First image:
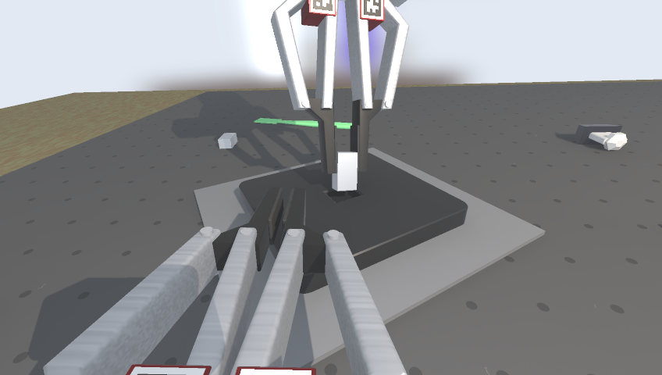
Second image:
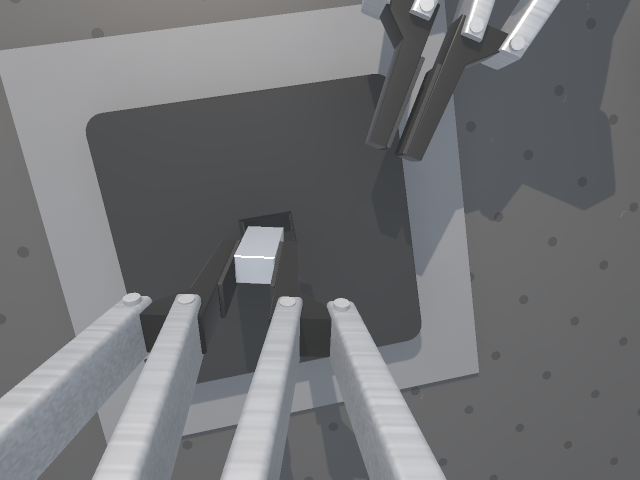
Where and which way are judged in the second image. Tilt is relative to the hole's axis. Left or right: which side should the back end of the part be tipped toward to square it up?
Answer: Right

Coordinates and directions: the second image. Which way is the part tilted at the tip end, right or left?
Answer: Right

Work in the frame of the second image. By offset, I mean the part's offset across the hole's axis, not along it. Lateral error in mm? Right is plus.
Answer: -1.1 mm

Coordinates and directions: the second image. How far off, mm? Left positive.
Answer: 1.1 mm

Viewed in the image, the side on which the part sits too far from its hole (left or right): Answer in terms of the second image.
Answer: Left

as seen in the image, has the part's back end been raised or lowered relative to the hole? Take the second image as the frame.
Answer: it's been lowered.

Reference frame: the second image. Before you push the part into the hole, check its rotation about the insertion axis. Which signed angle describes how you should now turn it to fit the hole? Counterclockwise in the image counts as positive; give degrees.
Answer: +10.2°

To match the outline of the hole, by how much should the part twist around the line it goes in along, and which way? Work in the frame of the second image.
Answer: Anticlockwise, 10.2°.
